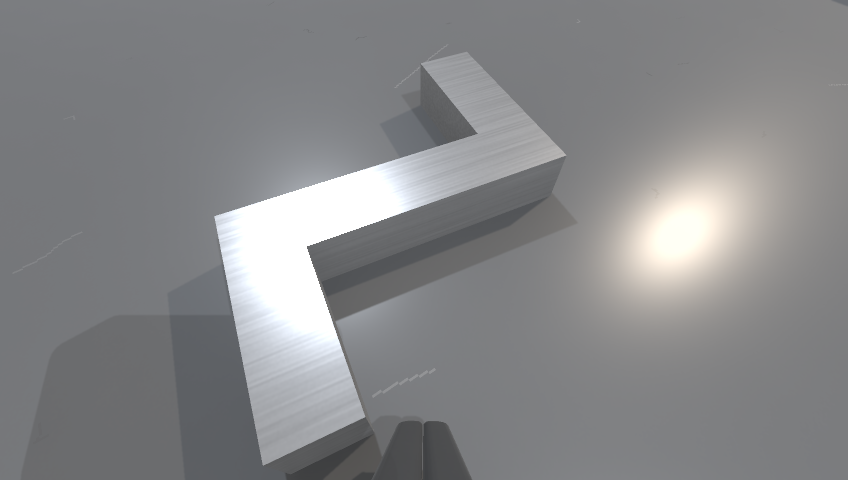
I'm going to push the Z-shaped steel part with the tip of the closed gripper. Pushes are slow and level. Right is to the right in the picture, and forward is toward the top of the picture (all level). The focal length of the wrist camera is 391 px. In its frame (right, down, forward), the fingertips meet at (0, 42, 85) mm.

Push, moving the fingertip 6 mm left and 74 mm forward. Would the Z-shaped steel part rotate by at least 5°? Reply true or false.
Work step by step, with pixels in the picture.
The push goes from (422, 433) to (405, 182).
In the picture, it goes mostly up.
The center of mass is at (402, 204).
The push's line passes through the center of mass.
Pushing up, through the center of mass, slides it with almost no turn.
Answer: false

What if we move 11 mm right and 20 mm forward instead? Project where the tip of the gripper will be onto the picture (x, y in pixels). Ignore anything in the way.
(466, 344)
